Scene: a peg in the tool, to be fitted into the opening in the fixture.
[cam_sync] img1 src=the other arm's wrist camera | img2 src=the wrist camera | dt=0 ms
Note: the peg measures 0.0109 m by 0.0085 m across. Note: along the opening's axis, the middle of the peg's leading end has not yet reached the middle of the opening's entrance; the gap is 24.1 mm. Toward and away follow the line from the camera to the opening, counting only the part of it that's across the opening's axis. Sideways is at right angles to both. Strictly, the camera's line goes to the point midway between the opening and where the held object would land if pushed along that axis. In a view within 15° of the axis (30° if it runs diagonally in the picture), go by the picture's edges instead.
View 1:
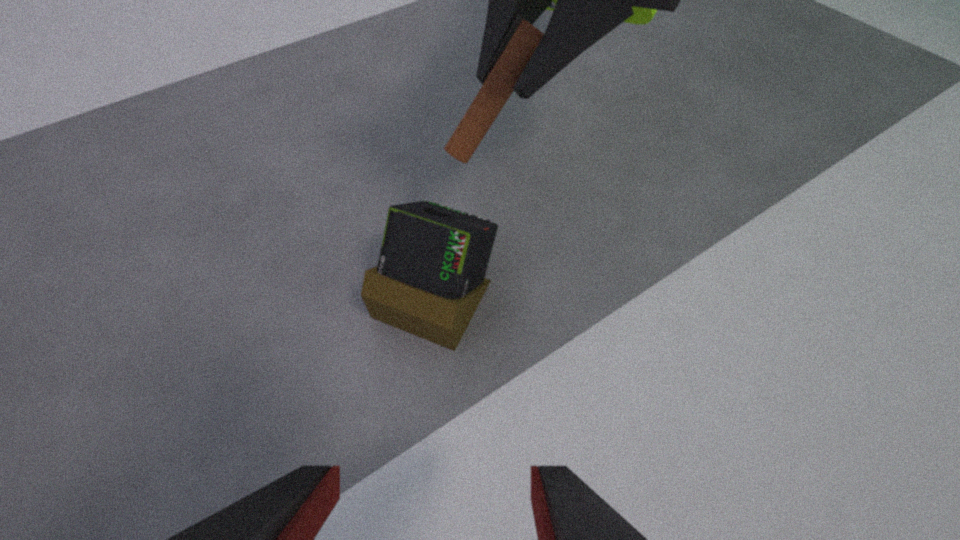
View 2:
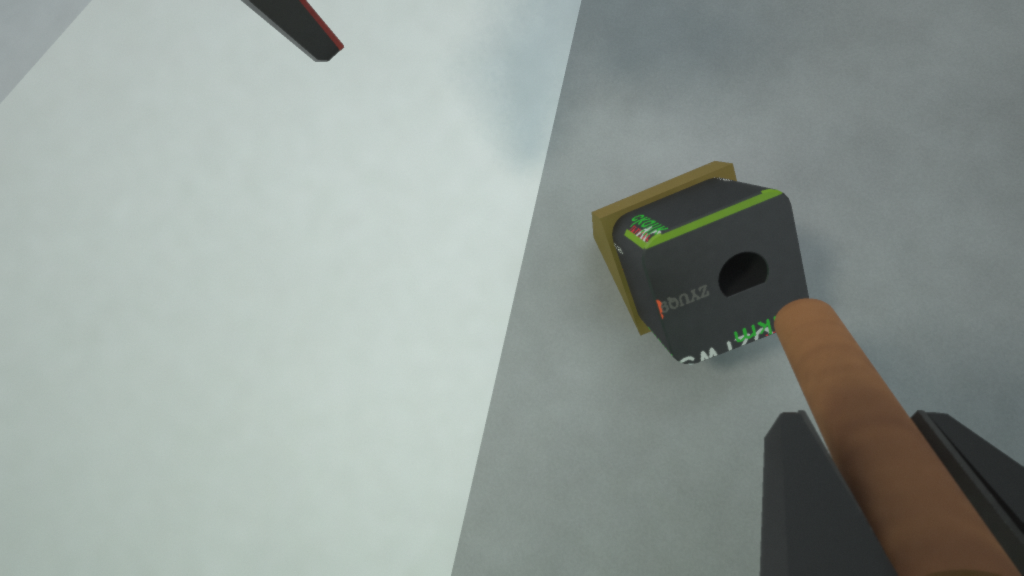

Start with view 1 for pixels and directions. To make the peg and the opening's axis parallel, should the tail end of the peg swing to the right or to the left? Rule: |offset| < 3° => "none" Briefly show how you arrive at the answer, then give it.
Tip at (455, 155)
50 mm back along its center line: (528, 39)
If it were straight, that would be at (486, 20)
The difference has a component of 44.6 px to the right
At about 2.74 px/mm, that's 44.6 / 2.74 = 16.3 mm
Its tail end leans asin(16.3 / 50) = 19° that way, so its tip points to the left
So: Left
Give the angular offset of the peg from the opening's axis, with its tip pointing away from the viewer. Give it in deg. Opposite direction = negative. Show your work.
If it were straight, the peg would be seen about 86° from end-on
It's seen about 79° from end-on
Its tail end leans 86 - 79 = 7° toward the viewer, so its tip points away from the viewer
So: 7
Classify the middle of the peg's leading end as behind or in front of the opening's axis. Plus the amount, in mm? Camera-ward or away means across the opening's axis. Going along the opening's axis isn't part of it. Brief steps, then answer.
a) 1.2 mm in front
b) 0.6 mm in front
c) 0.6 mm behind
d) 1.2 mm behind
View 1: tip at (455, 155), opening at (438, 213)
View 2: tip at (804, 322), opening at (743, 276)
Let g be the gap along the axis, d the offset away from view 1's camera, and s the offset to the right in view 1
s ≈ 1.7 mm
In view 1 it looks 23.8 mm out along the axis: 0.98 g + 0.2 d = 23.8
In view 2 it looks 14.1 mm out along the axis: 0.58 g + 0.78 d - 0.24 s = 14.1
Solving: g = 24.2 mm, d = 0.6 mm
So: c
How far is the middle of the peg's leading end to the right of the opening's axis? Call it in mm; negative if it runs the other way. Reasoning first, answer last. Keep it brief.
Tip at (455, 155), opening at (438, 213)
Gap along the axis ≈ 24.1 mm
Pushed straight in, it lands at (442, 213)
Its miss has a component of 4.2 px to the right
Scale that way ≈ 2.45 px/mm
Offset = 4.2 / 2.45 = 1.7 mm
So: 1.7
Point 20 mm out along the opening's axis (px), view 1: (449, 164)
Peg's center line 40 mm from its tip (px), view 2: (898, 487)
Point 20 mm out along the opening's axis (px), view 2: (796, 306)
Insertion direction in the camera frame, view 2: [-0.07, -0.33, 0.94]
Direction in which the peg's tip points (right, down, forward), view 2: [0.26, -0.45, 0.86]
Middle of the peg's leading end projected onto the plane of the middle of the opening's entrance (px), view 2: (739, 283)
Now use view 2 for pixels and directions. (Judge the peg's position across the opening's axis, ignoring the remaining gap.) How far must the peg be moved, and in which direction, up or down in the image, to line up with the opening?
1.9 mm up
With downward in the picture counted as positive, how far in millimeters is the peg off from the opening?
+1.9 mm
